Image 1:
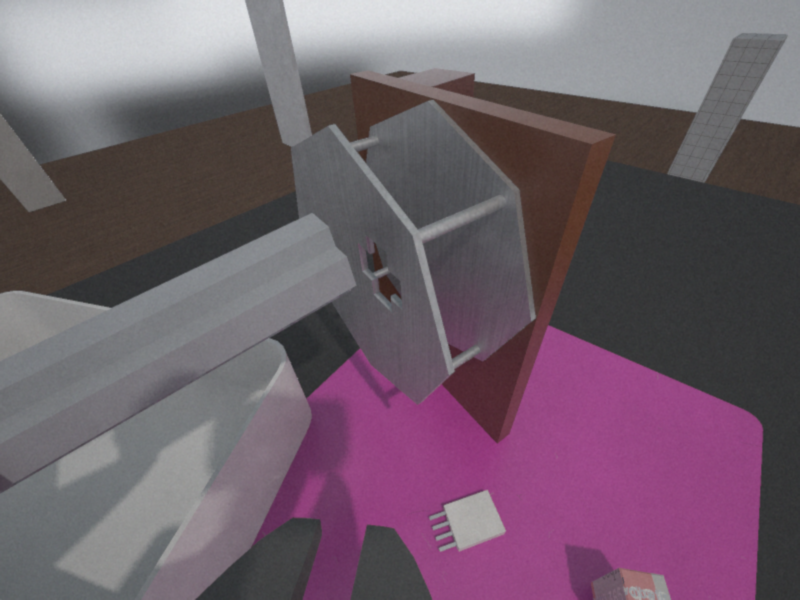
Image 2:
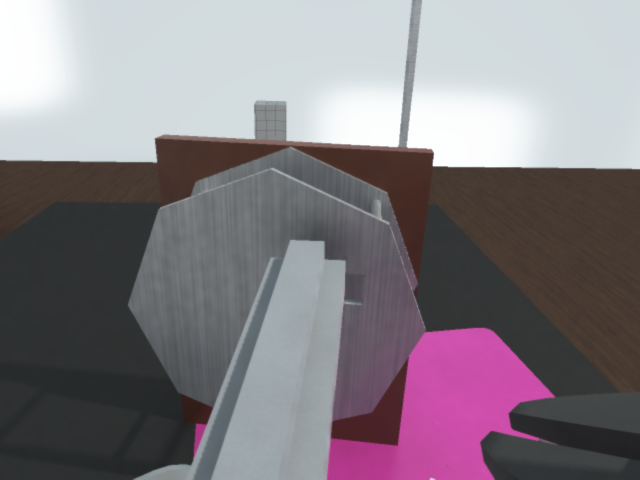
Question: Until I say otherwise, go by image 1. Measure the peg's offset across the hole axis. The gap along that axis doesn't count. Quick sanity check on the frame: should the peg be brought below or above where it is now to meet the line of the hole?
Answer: Below
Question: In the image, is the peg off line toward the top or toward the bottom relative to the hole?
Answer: Toward the top
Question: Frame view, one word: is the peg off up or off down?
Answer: up
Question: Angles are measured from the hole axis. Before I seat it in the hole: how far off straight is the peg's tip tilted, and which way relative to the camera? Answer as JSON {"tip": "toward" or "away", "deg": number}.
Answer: {"tip": "toward", "deg": 3}
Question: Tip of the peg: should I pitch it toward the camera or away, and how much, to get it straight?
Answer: Away, 3°
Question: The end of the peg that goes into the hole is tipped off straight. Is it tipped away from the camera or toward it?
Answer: toward
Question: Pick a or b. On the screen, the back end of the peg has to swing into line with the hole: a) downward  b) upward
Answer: b
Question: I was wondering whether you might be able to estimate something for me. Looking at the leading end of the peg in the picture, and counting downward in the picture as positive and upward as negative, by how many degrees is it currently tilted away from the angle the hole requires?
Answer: -5°
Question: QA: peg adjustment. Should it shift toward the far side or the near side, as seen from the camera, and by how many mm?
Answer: Far side, 3.2 mm
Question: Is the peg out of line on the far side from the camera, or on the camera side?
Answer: On the camera side, 3.2 mm.
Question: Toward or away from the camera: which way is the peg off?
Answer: Toward the camera
